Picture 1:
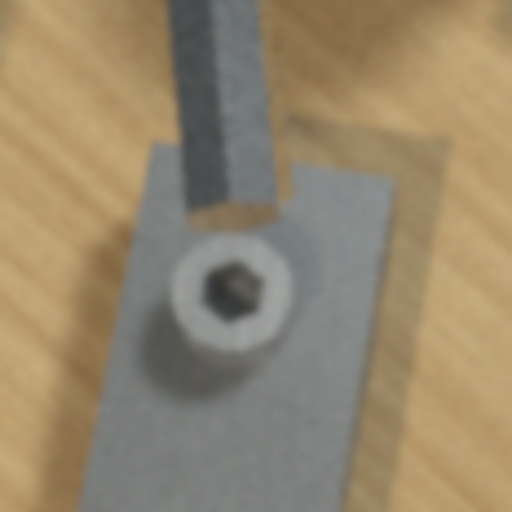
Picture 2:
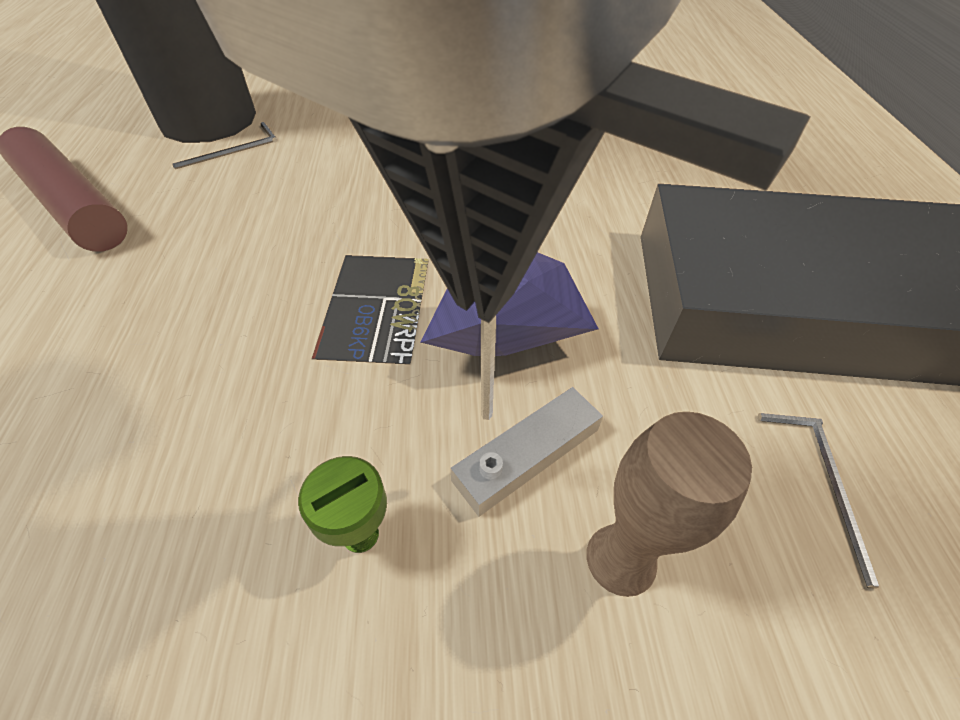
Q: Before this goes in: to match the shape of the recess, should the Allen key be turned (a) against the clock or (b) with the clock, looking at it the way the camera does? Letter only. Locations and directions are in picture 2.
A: b
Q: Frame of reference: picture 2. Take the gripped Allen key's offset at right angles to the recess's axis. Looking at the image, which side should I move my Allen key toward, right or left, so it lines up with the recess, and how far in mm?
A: Right, 2.9 mm
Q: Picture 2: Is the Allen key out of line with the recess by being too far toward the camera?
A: No
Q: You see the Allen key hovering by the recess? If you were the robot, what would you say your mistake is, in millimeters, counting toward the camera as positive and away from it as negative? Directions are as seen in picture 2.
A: -3.2 mm
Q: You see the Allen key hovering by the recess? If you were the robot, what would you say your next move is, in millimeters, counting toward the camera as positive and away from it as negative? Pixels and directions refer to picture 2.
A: +3.2 mm
